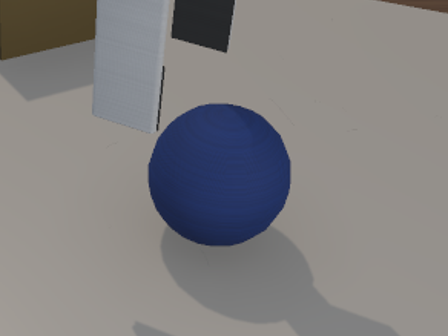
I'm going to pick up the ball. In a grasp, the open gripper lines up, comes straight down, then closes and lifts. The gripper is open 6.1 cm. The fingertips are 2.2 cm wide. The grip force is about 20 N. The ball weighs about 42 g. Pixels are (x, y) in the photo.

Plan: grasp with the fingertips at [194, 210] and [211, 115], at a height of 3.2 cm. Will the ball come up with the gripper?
Yes
